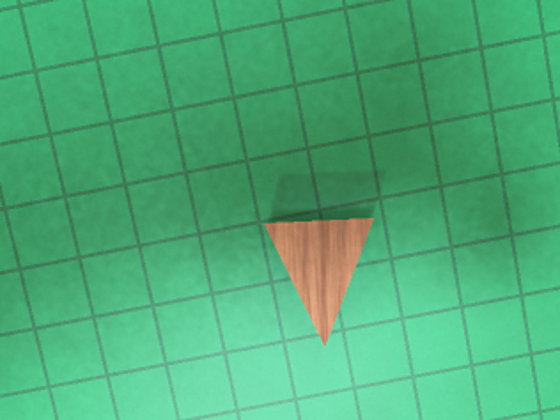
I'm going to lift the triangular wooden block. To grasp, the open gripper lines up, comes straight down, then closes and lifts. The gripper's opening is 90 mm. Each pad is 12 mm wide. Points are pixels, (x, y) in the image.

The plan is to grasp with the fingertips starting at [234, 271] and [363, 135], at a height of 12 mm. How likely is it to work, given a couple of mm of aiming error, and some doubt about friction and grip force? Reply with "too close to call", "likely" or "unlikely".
too close to call
